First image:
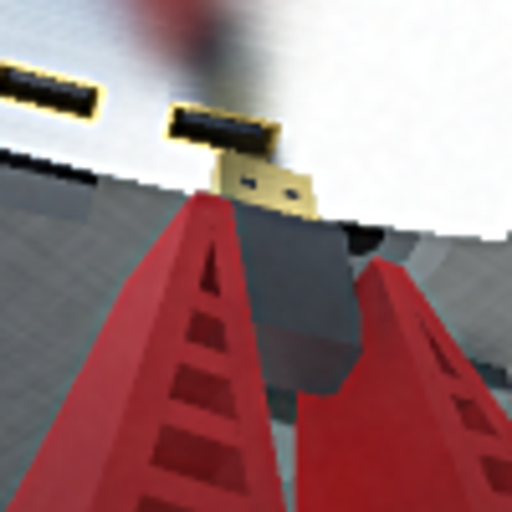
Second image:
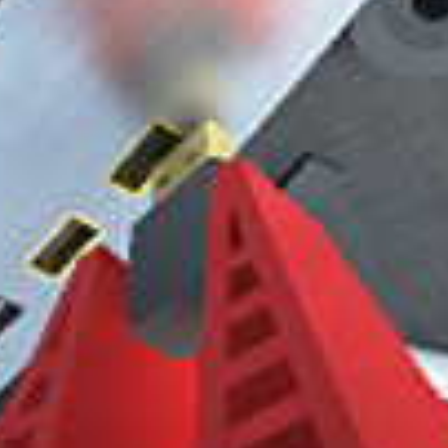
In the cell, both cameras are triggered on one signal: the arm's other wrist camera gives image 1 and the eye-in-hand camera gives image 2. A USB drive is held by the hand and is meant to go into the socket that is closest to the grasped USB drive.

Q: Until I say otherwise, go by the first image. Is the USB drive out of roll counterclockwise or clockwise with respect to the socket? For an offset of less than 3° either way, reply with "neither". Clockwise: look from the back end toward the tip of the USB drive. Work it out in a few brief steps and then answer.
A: Across its tip, its midline runs from (212, 162) to (307, 188)
Matched to the socket, that would run from (210, 166) to (309, 184)
So it's rolled about 6° clockwise
=> clockwise
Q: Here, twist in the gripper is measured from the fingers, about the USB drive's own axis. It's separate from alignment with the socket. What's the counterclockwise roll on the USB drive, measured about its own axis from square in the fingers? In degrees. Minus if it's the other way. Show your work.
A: Across its tip, its midline runs from (212, 162) to (307, 188)
Square in the fingers, that would run from (215, 156) to (303, 193)
So it's rolled about 9° counterclockwise
=> 9
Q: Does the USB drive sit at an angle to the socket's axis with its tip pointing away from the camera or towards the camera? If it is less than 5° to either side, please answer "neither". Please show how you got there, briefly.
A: Tip at (260, 175)
30 mm back along its center line: (271, 340)
If it were straight, that would be at (271, 340)
The difference has a component of 0.0 px away from the camera
At about 6.94 px/mm, that's 0.0 / 6.94 = 0.0 mm
Its back end leans asin(0.0 / 30) = 0° that way
=> neither
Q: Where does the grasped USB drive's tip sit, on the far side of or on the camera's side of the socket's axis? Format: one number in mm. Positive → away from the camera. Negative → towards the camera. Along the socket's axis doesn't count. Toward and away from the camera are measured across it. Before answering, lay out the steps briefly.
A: The first image: tip at (260, 175), socket at (220, 132)
The second image: tip at (190, 154), socket at (145, 159)
Let g be the gap along the axis, d the offset away from the first image's camera, and s the offset to the right in the first image
s ≈ 4.4 mm
In the first image it looks 5.5 mm out along the axis: 0.55 g + 0.84 d - 0.02 s = 5.5
In the second image it looks 6.0 mm across the axis (right is positive): 0.96 d + 0.29 s = 6.0
Solving: g = 2.6 mm, d = 4.9 mm
=> 4.9
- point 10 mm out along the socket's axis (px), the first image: (221, 179)
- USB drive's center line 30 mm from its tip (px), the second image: (199, 297)
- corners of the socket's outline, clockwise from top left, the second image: (156, 122), (185, 138), (134, 194), (106, 179)
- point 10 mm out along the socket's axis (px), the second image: (145, 201)
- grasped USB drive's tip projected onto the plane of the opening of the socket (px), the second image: (189, 143)
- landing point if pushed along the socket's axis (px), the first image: (259, 163)
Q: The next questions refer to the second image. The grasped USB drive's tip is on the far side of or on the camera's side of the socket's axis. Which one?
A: camera's side
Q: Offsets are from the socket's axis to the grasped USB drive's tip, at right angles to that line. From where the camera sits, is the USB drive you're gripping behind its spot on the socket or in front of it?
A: In front
